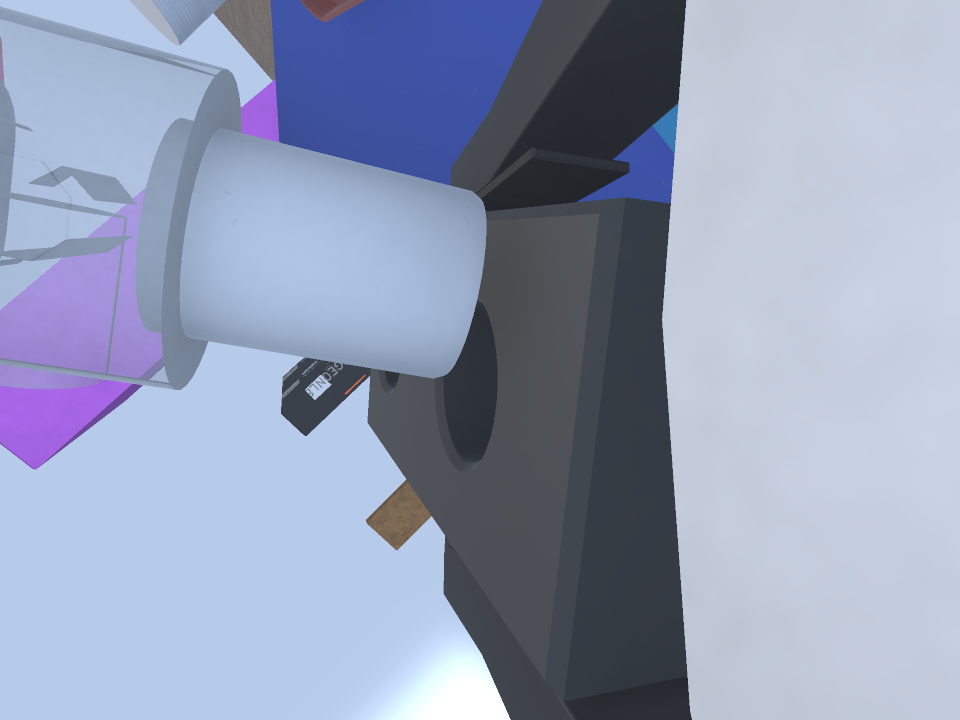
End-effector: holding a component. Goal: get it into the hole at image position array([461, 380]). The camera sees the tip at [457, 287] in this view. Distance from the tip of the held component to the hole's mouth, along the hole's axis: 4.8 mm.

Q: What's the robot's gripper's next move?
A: Tilt the component's tail end 8.2 degrees down in the image and 6.6 degrees closer to the camera, pivoting on its tip. Move the component 9.8 mm down in the image and 11.0 mm farther from the camera. Then slide it straight in.
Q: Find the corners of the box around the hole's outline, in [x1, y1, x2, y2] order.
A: [437, 298, 493, 463]
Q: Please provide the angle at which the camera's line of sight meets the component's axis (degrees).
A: 78.1
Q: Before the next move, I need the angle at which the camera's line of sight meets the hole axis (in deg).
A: 69.9
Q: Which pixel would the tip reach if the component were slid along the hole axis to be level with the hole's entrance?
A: [503, 290]
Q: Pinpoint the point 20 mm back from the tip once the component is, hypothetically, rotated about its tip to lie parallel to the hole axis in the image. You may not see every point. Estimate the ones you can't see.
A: [232, 271]
